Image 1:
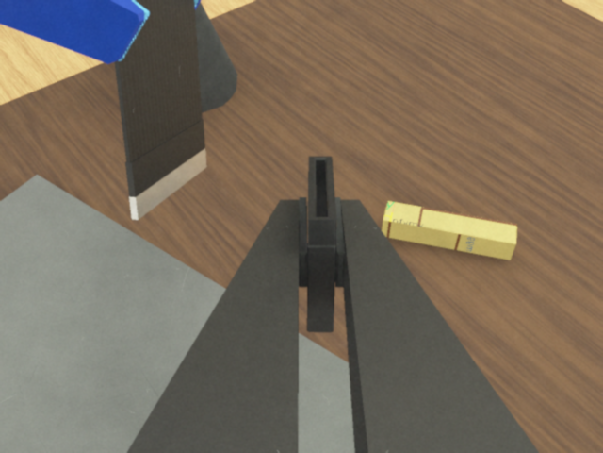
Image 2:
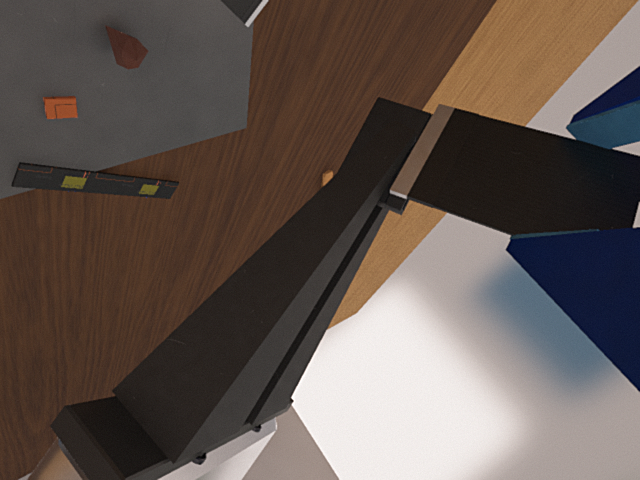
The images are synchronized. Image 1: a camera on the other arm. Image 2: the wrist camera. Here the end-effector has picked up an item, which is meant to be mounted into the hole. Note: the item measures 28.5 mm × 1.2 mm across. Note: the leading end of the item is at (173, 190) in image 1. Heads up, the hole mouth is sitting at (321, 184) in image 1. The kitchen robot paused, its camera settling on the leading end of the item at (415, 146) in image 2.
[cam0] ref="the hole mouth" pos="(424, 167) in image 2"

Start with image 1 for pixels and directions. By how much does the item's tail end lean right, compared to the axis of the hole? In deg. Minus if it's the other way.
0

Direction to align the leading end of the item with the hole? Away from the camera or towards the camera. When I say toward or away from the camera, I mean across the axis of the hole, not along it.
Away

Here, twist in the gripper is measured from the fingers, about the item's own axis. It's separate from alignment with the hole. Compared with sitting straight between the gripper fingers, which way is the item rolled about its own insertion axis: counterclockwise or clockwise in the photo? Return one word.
clockwise

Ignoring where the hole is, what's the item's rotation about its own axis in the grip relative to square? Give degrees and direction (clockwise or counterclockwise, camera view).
6° clockwise

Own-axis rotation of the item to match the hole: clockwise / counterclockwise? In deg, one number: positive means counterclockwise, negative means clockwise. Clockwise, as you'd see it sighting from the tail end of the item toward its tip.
15

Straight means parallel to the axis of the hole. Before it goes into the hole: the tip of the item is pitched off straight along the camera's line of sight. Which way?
Toward the lens
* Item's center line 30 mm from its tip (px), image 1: (157, 23)
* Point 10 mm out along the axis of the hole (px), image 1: (321, 135)
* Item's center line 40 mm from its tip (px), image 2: (605, 203)
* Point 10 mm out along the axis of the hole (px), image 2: (456, 178)
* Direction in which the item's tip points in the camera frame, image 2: [-0.86, -0.37, 0.36]
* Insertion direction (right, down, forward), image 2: [-0.84, -0.41, 0.35]
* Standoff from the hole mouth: 1.5 mm
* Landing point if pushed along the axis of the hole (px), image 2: (409, 144)
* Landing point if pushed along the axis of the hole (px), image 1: (173, 197)

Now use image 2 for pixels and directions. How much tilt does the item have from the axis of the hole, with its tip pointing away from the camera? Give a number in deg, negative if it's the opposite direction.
0

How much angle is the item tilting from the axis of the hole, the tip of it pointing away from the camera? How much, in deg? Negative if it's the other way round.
0
